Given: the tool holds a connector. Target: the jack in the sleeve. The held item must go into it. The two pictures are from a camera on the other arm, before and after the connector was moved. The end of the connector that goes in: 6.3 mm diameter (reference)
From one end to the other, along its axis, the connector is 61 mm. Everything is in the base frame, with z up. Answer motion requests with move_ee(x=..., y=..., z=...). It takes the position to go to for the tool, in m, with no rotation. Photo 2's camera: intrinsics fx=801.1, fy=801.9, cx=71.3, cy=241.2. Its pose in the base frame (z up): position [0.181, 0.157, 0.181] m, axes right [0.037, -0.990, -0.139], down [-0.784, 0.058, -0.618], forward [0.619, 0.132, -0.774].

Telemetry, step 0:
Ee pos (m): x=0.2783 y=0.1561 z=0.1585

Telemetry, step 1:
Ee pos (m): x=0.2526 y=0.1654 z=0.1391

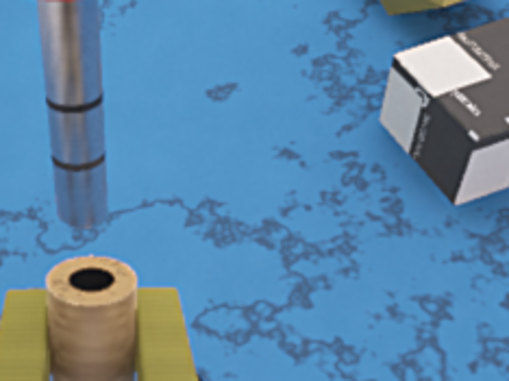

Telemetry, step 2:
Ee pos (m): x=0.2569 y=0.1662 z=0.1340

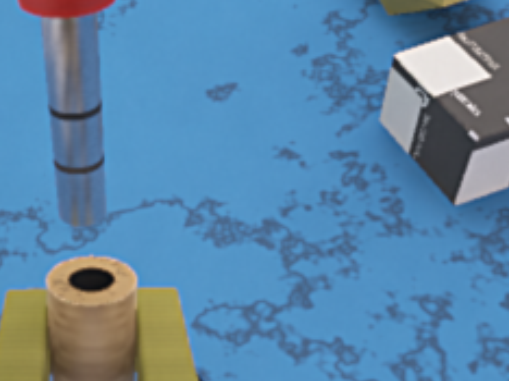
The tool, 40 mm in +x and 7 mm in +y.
move_ee(x=0.2969, y=0.1732, z=0.1340)

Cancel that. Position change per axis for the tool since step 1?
x=0.0043 y=0.0008 z=-0.0051

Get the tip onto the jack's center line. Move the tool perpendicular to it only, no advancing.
move_ee(x=0.2575, y=0.1652, z=0.1337)
